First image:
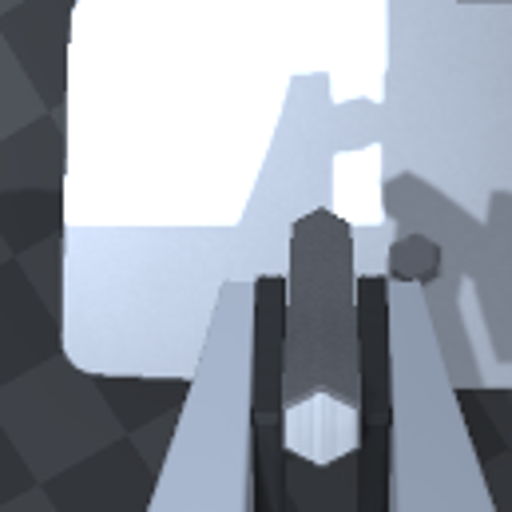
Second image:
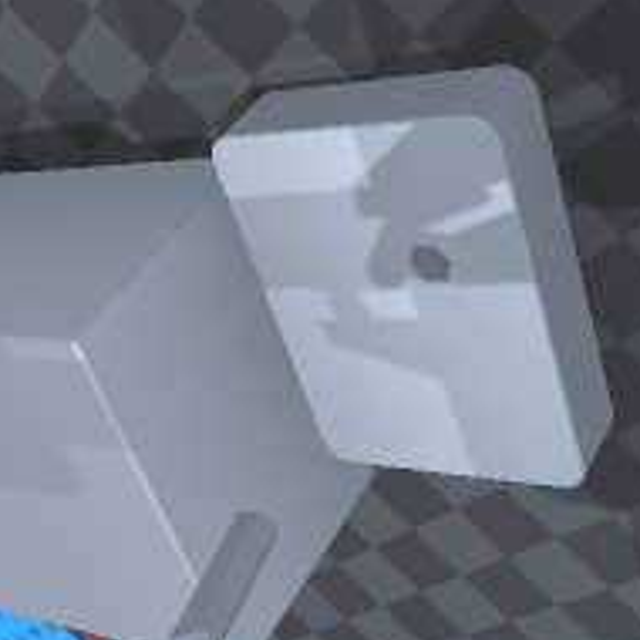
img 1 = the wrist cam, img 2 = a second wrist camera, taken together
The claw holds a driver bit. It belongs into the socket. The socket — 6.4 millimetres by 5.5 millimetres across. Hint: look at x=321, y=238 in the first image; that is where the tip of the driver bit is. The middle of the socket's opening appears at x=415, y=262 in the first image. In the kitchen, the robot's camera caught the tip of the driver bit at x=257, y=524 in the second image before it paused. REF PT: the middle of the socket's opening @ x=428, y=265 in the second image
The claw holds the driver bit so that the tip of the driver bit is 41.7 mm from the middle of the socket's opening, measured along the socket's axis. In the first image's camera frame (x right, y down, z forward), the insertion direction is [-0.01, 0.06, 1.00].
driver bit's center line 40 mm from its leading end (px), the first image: x=321, y=403
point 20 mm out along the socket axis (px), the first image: x=426, y=292
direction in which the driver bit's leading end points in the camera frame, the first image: [0.00, -0.08, 1.00]
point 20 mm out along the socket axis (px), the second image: x=365, y=353
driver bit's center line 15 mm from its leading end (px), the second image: x=210, y=614
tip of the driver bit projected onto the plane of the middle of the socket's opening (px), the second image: x=396, y=328
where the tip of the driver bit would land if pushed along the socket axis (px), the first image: x=318, y=185

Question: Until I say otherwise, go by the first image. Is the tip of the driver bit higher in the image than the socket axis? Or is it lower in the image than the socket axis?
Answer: higher

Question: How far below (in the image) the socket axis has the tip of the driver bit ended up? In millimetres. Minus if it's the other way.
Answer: -8.8

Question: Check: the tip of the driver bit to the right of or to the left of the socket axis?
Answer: left

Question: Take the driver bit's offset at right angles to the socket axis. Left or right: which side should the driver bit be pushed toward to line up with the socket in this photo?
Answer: right

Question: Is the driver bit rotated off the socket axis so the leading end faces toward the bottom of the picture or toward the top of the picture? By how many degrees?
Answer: up, 8°

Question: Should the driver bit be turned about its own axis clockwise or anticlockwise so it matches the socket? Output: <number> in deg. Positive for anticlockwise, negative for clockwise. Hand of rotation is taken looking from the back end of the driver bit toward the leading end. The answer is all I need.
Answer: -2
